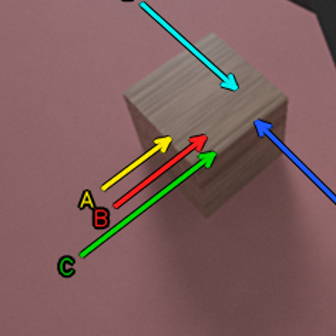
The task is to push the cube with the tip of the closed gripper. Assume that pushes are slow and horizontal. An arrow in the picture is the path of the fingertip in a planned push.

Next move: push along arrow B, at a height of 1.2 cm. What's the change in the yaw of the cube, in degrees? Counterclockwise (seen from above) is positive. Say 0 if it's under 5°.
0
